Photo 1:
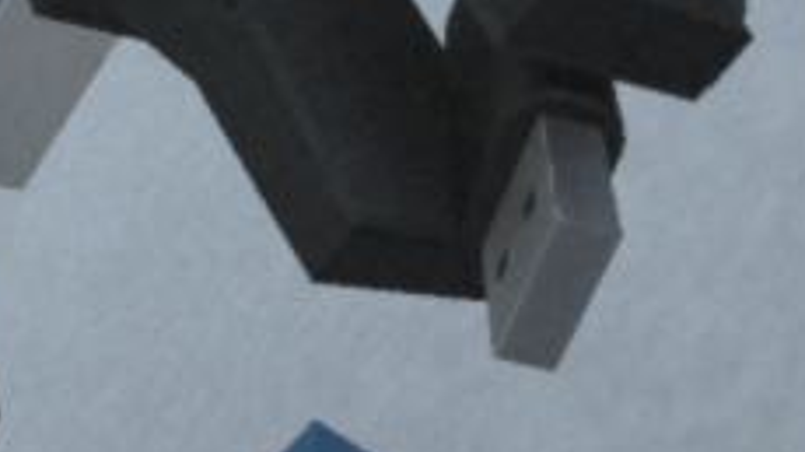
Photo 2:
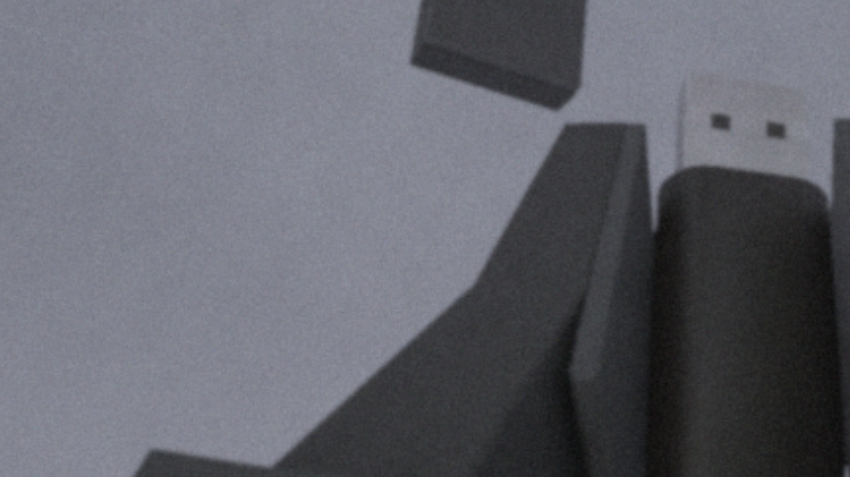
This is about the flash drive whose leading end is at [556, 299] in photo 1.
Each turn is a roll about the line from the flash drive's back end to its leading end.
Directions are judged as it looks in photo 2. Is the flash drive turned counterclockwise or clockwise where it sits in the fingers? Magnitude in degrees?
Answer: 16 degrees clockwise
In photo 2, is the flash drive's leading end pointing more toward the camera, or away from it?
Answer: Away
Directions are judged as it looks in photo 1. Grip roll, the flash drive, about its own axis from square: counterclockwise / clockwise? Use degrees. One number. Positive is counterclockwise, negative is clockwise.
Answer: 16
